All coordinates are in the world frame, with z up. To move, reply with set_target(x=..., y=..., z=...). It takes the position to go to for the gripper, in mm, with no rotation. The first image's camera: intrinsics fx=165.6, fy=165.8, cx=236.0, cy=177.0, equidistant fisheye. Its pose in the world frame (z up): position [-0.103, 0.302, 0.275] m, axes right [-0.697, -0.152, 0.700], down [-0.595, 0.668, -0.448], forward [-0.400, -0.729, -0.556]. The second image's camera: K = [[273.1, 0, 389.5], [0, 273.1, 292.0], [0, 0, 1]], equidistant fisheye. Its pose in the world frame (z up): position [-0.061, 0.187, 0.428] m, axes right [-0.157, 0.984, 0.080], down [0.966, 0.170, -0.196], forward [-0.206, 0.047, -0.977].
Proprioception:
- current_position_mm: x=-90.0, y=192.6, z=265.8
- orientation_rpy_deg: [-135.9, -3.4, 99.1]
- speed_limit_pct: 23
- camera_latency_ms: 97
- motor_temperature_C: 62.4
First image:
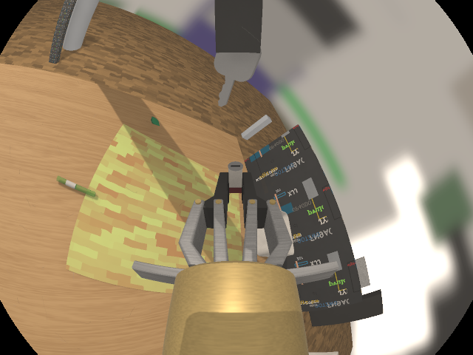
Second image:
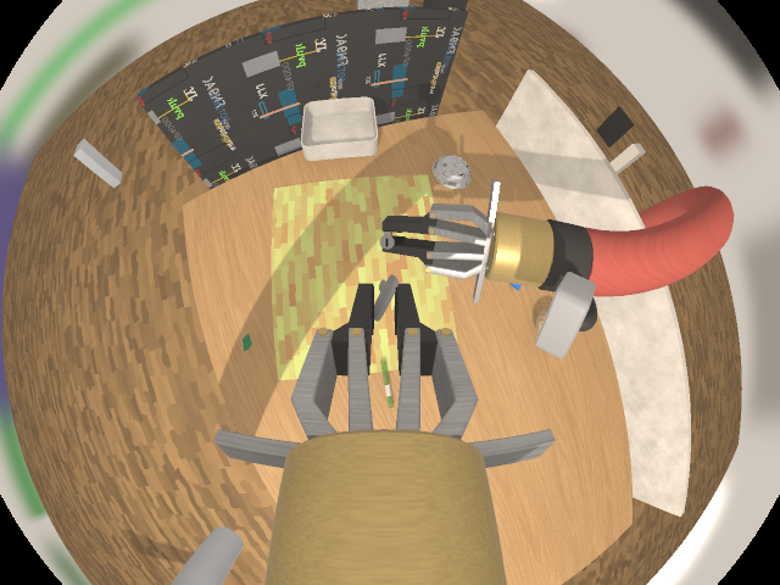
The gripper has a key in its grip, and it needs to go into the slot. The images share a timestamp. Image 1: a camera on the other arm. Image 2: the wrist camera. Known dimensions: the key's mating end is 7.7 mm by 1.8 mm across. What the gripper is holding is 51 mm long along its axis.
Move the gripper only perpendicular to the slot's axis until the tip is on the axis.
set_target(x=-97.6, y=191.7, z=273.4)
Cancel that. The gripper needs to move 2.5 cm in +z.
set_target(x=-90.0, y=192.6, z=290.8)
